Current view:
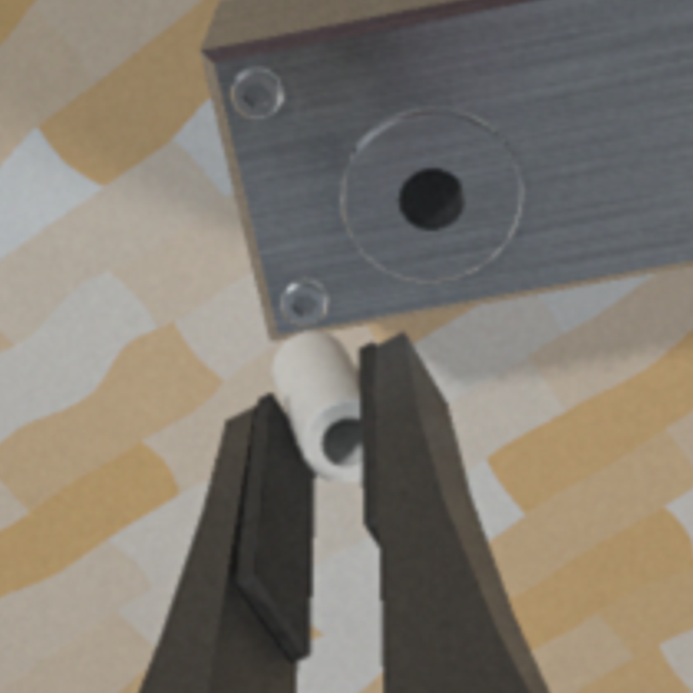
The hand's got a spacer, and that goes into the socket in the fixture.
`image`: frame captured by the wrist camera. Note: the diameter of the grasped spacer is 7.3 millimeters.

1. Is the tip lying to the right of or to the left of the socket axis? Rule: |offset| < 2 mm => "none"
Left
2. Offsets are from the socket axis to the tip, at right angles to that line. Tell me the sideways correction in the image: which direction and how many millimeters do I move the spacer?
Right, 14 mm
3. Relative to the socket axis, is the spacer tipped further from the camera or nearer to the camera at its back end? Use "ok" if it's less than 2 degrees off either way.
Nearer
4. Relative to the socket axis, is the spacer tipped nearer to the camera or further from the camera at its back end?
Nearer
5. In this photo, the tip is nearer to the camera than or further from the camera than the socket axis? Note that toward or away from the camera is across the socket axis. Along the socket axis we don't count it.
Further
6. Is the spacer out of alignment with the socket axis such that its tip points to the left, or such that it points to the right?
Left
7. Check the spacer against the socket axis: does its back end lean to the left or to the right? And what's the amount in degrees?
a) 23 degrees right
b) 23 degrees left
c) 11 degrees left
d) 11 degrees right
d
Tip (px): x=311, y=368
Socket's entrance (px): x=431, y=199
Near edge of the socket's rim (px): x=429, y=167
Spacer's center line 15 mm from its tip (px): x=342, y=432
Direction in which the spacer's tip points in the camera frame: [-0.19, -0.28, 0.94]
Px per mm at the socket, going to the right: 8.7
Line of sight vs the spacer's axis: 23 degrees
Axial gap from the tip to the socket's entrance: 34 mm
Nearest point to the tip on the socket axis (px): x=458, y=324
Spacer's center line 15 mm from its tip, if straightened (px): x=309, y=452
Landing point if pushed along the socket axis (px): x=315, y=235
